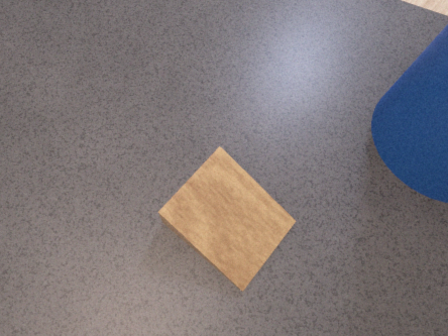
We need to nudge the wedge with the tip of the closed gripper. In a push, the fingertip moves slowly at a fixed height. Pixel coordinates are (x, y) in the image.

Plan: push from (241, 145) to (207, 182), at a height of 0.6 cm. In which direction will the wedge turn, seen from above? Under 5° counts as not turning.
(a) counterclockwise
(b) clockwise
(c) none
a
